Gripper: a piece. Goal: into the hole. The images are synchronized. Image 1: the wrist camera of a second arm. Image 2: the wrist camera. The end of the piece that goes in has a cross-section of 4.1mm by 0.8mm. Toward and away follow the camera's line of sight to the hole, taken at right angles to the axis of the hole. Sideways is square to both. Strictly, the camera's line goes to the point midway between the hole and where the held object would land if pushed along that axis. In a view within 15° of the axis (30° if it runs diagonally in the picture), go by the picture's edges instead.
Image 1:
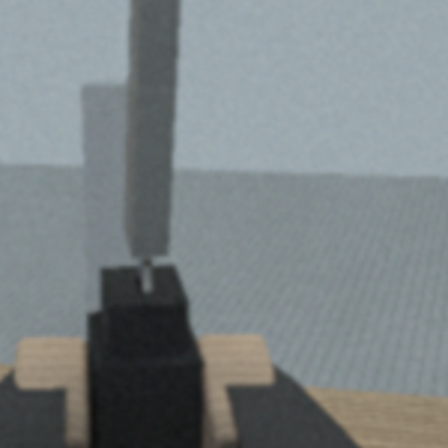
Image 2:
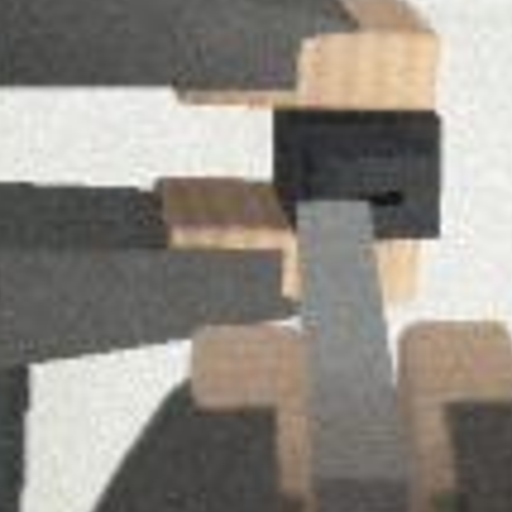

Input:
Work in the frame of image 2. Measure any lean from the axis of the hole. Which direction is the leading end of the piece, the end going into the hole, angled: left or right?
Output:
right

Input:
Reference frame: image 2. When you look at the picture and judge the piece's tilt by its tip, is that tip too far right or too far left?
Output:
The tip is too far right.

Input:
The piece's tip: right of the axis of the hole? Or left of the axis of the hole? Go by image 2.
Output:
left

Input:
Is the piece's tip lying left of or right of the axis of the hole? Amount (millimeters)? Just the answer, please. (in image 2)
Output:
left, 4.4 mm

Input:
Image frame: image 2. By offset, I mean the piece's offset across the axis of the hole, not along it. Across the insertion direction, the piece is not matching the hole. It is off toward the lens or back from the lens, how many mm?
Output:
Toward the lens, 3.0 mm.

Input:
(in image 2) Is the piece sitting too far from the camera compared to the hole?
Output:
No

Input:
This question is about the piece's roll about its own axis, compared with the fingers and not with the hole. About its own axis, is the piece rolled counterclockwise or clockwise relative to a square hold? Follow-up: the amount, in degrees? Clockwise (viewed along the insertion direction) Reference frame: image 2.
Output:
0°
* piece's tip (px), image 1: [144, 282]
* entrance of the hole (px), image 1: [143, 284]
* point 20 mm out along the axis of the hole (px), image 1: [143, 100]
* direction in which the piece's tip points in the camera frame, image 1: [-0.02, 0.85, 0.53]
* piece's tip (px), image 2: [330, 204]
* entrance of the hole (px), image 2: [380, 199]
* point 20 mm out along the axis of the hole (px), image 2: [423, 269]
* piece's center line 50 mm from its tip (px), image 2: [352, 431]
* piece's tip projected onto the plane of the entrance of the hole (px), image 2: [326, 196]
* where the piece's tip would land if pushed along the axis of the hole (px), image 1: [144, 303]

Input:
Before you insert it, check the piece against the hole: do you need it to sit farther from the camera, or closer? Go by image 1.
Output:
Farther

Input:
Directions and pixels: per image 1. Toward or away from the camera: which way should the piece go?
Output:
Away from the camera
